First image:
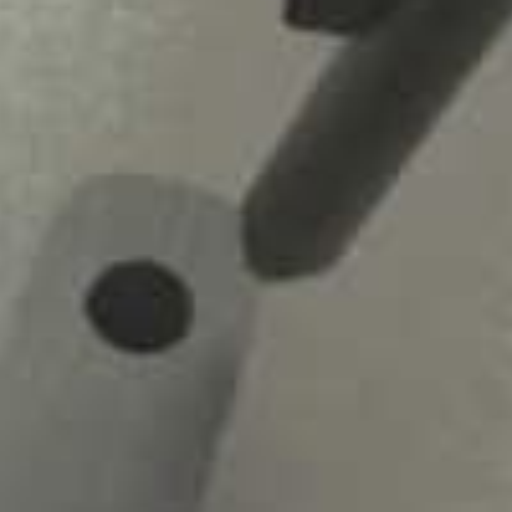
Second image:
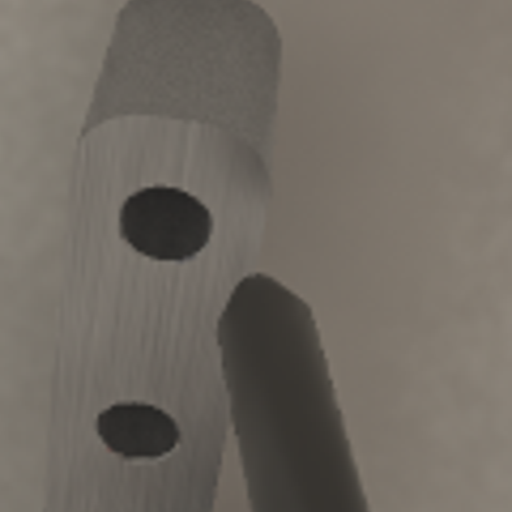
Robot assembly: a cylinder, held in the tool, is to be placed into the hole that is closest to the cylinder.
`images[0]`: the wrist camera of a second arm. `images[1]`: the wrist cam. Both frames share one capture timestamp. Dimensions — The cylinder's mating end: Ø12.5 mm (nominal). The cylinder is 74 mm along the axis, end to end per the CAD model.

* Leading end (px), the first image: [270, 259]
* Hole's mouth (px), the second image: [165, 226]
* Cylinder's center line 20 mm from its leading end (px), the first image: [331, 169]
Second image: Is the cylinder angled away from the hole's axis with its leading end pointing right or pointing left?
Left
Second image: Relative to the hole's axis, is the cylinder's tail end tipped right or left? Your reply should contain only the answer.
Right
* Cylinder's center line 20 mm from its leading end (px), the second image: [281, 394]
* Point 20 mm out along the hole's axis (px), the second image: [148, 316]
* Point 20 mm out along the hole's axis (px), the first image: [155, 213]
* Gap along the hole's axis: 14.2 mm
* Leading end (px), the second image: [257, 292]
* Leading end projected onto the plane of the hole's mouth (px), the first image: [253, 321]
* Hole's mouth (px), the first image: [140, 303]
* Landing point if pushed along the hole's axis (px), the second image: [262, 229]
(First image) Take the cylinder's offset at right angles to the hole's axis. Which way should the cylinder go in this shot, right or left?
It should go left.
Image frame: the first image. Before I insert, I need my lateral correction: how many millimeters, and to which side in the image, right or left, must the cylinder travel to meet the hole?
13.6 mm, left
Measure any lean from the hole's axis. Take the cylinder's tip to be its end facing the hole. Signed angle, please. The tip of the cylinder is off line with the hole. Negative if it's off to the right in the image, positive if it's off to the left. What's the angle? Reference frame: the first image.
11°
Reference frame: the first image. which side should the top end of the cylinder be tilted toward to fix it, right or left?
left
